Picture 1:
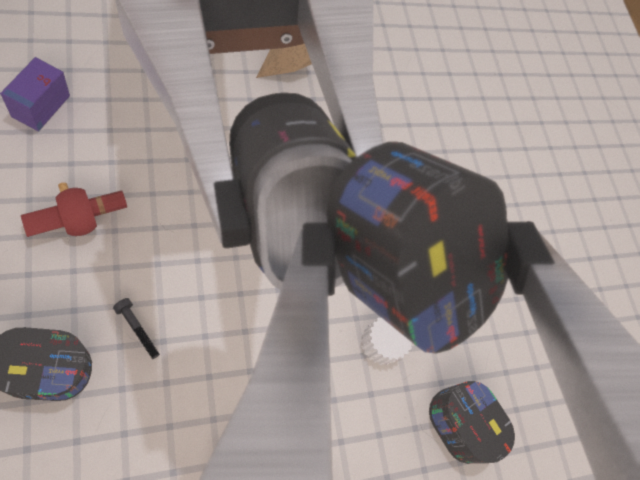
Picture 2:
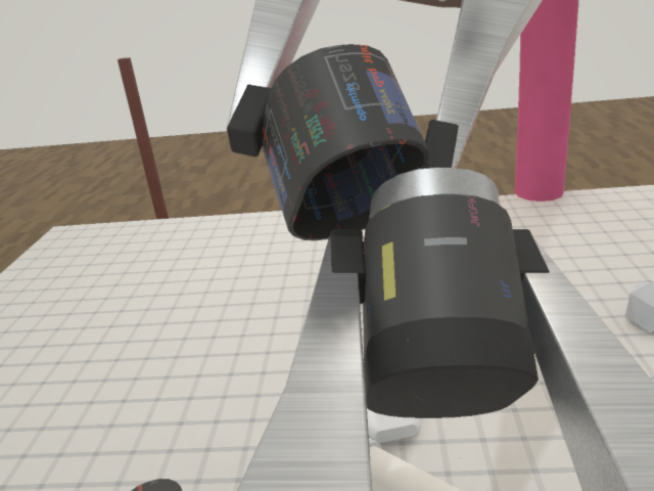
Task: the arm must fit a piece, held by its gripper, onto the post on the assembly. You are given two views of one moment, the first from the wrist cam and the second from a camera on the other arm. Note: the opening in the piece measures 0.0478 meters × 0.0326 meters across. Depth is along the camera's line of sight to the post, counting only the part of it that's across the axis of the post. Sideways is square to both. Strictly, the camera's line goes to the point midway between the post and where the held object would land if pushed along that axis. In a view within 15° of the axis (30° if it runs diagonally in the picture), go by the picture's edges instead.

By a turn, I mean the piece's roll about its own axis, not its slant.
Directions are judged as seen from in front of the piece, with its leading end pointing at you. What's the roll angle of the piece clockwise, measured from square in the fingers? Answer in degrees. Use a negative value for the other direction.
+16
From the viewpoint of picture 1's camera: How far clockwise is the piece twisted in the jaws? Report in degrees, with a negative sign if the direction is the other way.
-16
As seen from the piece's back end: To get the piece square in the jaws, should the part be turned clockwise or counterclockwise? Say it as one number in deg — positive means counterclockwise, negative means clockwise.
-16
